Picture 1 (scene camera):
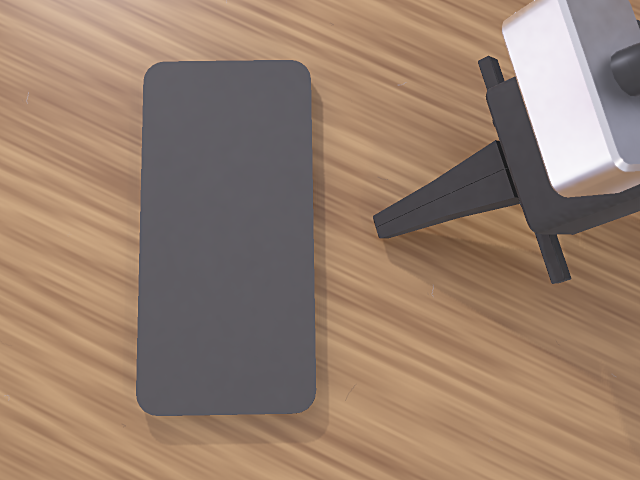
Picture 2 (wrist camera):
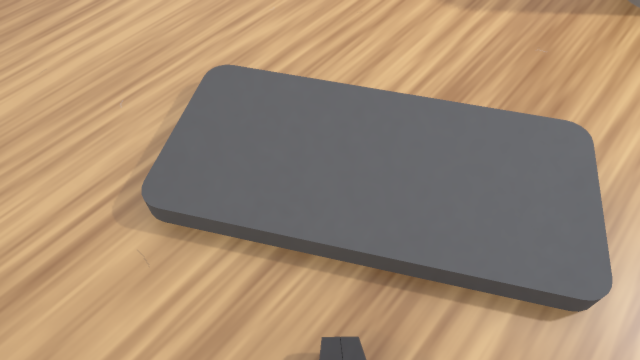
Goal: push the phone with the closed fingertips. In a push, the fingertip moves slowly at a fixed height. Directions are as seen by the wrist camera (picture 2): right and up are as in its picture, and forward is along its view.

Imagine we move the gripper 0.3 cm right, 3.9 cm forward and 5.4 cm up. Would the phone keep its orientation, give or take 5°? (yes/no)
no

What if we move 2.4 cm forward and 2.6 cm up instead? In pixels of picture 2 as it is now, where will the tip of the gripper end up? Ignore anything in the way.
(337, 246)
